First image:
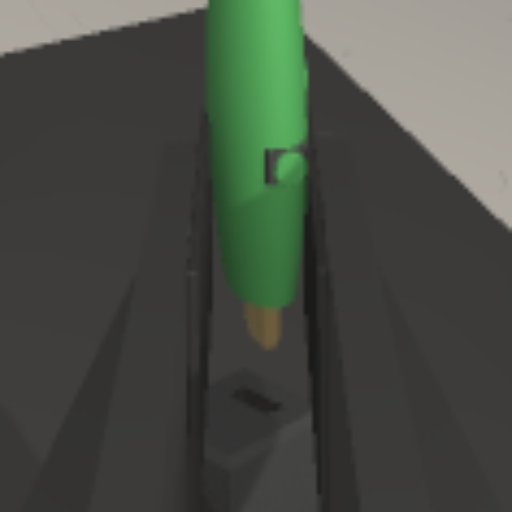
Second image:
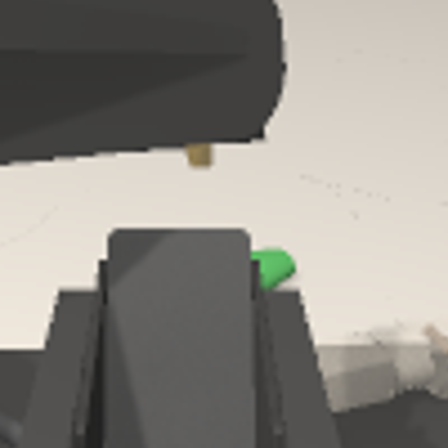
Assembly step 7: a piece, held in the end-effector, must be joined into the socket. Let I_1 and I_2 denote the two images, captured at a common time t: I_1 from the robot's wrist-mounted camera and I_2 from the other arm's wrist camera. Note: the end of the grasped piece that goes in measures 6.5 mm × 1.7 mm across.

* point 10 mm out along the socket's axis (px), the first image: (253, 308)
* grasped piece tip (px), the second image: (200, 168)
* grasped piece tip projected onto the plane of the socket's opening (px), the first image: (263, 404)
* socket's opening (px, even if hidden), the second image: (201, 232)
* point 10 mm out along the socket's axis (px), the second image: (200, 144)
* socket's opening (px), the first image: (255, 400)
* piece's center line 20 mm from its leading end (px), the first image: (257, 163)
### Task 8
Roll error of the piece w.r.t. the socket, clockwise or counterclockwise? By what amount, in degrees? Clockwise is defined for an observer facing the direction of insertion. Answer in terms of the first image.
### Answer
Can't tell exactly from this view: somewhere between 26 degrees clockwise and 4 degrees counterclockwise. I'd look again from closer, or from another side.
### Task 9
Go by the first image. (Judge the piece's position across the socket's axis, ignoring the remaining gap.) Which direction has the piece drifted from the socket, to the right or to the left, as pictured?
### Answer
It has drifted to the right.
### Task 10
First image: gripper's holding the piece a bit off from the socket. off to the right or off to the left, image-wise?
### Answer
to the right
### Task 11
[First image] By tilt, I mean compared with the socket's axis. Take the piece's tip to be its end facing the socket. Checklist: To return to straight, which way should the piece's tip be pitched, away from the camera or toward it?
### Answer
The tip should be pitched 6° toward the camera.
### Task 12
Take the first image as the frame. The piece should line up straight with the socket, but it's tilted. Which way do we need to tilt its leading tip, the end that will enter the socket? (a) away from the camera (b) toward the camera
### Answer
b
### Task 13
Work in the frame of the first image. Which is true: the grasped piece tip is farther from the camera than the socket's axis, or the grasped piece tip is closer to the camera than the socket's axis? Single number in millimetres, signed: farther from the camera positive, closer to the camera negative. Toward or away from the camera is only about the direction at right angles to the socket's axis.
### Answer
-1.0
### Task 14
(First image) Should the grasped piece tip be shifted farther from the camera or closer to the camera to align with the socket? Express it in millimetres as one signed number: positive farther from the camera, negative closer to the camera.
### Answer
1.0
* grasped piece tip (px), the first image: (261, 339)
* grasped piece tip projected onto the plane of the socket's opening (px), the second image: (201, 231)
